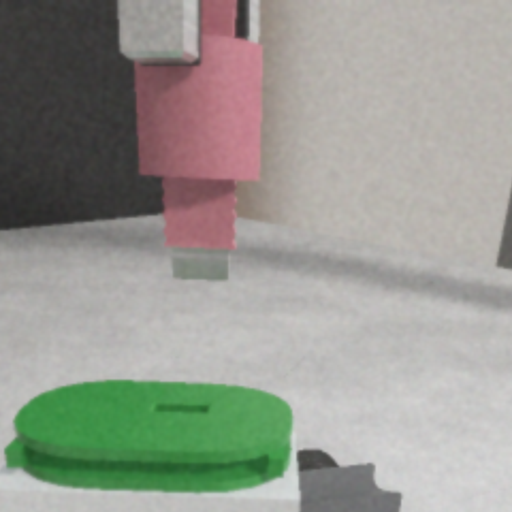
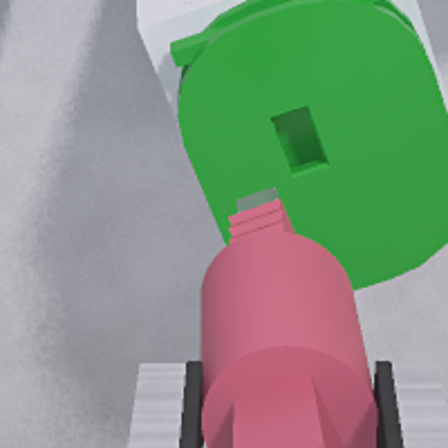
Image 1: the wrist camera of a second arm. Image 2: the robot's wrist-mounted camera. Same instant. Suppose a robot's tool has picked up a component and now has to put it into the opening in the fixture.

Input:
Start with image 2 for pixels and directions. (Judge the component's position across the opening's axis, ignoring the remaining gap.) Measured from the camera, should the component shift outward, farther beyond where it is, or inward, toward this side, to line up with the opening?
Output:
Outward

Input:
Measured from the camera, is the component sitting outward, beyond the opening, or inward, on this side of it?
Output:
Inward

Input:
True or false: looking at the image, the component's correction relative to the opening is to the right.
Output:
True

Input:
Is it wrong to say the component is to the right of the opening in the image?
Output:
Yes

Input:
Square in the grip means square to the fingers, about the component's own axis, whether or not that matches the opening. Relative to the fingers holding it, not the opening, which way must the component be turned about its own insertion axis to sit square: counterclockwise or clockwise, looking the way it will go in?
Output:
Clockwise

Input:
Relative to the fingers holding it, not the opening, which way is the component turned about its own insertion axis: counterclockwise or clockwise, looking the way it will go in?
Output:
Counterclockwise

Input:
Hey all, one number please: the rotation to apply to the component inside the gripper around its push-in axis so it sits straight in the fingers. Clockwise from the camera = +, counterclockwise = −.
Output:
20°
